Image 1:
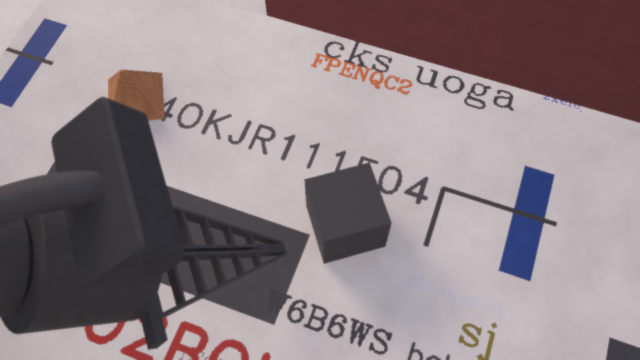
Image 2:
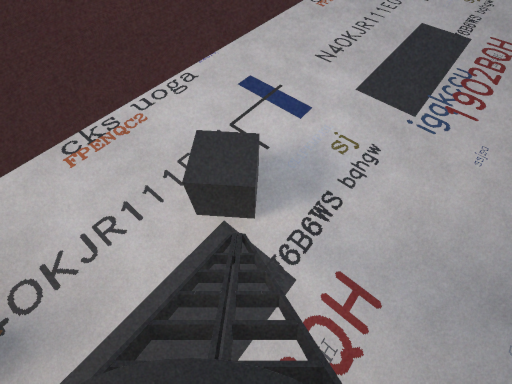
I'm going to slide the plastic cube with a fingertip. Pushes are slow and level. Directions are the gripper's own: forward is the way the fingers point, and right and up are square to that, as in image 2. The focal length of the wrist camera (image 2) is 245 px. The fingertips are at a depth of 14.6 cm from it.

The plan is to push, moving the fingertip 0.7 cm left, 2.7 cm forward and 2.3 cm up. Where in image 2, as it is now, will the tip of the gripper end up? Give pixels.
[229, 187]

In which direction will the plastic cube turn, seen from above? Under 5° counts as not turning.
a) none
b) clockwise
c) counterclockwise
a

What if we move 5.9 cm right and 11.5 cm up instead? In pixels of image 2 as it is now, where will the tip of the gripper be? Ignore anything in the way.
[361, 12]

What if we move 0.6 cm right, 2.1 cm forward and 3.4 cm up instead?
[247, 173]
